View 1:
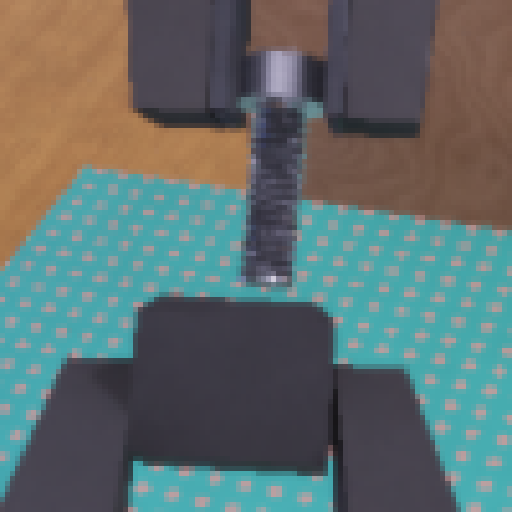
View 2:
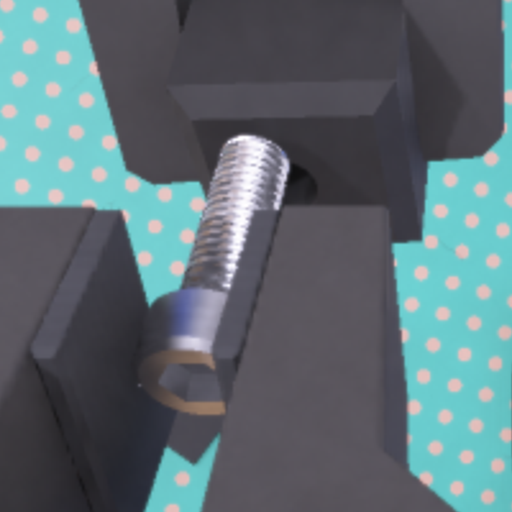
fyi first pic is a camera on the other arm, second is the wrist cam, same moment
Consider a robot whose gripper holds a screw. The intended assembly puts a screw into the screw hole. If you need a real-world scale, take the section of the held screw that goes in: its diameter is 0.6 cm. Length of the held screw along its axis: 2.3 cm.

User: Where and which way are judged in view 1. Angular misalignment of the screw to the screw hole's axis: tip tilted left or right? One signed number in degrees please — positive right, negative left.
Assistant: -1.4
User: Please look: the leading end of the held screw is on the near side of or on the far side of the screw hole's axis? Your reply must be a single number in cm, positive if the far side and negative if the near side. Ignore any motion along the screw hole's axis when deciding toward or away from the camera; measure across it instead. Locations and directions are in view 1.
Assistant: -0.56
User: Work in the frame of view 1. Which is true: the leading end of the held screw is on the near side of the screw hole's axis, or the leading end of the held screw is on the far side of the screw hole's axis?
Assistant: near side
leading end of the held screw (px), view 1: (265, 284)
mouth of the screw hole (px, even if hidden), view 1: (259, 312)
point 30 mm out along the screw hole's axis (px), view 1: (277, 34)
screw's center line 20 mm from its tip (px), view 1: (283, 91)
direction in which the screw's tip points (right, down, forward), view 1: [-0.09, 0.99, -0.13]
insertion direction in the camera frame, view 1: [-0.06, 0.99, -0.15]
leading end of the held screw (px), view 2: (255, 159)
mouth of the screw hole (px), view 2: (279, 186)
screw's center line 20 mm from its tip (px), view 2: (205, 346)
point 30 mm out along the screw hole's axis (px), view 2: (221, 480)
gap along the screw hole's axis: 0.21 cm
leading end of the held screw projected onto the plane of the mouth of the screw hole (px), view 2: (259, 142)
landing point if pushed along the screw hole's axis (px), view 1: (264, 304)
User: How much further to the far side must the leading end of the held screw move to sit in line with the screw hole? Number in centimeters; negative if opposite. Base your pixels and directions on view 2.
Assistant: 0.50
